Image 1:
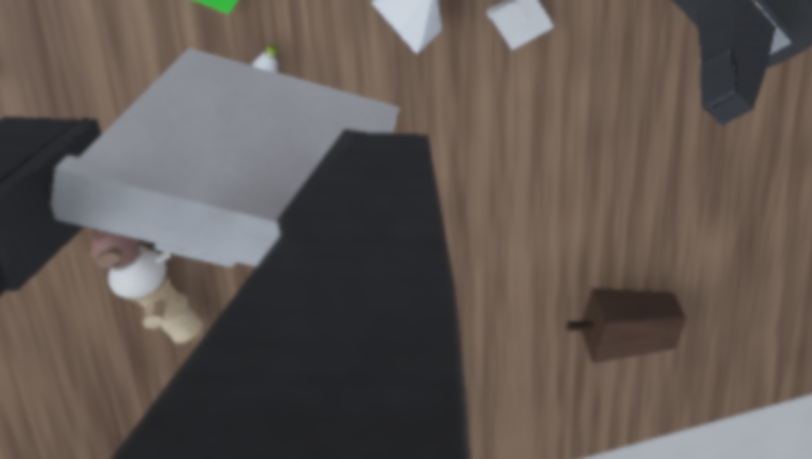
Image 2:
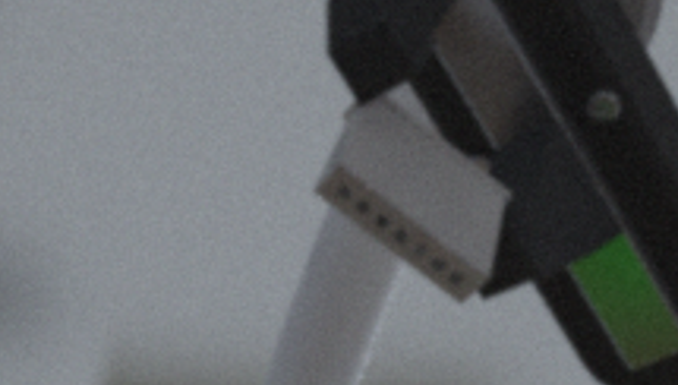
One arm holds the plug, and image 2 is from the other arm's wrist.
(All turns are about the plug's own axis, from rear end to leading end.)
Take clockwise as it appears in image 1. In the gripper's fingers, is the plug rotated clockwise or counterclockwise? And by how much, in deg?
clockwise, 19 degrees
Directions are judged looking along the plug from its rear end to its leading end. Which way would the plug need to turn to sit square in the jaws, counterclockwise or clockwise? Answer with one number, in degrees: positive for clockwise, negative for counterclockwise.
-19
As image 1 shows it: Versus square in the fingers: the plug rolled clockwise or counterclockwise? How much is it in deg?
clockwise, 19 degrees
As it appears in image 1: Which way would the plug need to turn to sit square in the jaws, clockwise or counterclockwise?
counterclockwise
